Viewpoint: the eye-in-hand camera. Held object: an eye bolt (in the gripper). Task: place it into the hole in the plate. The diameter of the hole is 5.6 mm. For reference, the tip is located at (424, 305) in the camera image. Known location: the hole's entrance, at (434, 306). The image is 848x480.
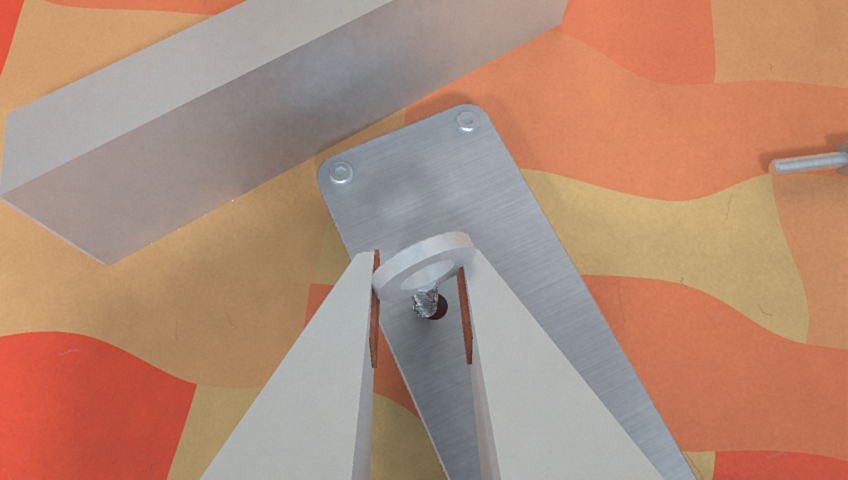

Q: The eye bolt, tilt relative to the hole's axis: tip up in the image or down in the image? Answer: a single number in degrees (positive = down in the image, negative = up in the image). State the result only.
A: 0

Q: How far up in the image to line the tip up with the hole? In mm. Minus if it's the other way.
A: -0.1

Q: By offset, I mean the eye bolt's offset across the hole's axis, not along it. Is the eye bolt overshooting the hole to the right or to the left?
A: left

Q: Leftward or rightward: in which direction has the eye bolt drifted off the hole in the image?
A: Leftward

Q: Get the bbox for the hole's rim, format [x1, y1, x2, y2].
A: [420, 293, 447, 320]

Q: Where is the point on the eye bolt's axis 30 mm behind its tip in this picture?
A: (423, 257)

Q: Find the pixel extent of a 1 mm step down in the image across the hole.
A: 4.8

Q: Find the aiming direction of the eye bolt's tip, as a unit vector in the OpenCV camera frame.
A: [0.01, 0.35, 0.94]

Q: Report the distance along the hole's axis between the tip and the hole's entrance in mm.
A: Can't tell exactly from nearly end-on: probably 0 to 5 mm. A side view would help.

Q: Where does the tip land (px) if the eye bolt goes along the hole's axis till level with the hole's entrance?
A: (424, 306)

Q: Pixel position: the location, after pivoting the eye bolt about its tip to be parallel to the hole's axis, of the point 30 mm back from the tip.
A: (424, 257)

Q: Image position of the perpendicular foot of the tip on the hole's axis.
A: (434, 306)

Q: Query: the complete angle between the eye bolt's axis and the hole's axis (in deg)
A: 0 deg
